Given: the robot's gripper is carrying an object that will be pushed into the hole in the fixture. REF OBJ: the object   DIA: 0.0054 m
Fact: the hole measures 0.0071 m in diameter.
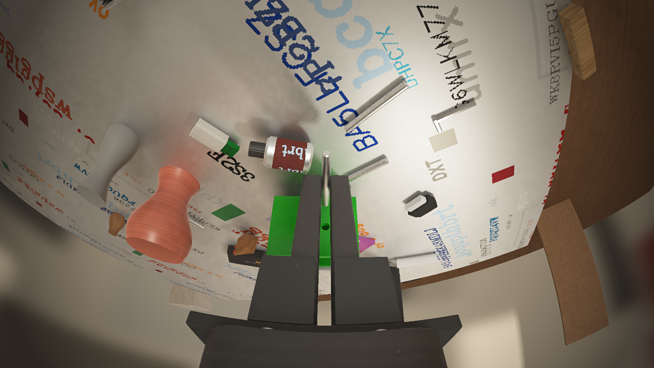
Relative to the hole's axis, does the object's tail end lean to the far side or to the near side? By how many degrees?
Far side, 1 degree
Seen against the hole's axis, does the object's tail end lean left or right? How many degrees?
Right, 1 degree
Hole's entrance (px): (325, 226)
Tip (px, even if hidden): (325, 203)
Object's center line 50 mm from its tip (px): (326, 157)
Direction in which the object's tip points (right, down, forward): [-0.02, 0.61, 0.79]
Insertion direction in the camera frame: [-0.01, 0.60, 0.80]
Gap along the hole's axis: 32.7 mm
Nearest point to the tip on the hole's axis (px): (325, 206)
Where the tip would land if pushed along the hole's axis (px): (325, 224)
